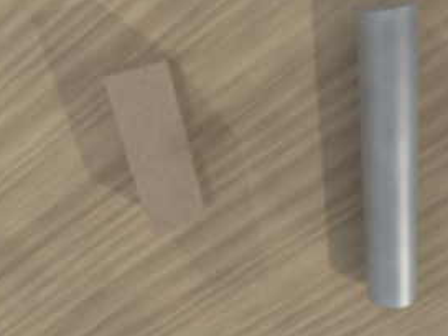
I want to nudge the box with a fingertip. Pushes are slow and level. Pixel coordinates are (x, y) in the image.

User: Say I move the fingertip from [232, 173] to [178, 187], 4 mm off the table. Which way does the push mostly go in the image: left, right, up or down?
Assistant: left

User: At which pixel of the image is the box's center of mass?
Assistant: [158, 144]

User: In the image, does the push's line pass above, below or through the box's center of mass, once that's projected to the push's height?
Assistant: Below it

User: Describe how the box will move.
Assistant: It slides, and turns clockwise by about 25° (seen from above).
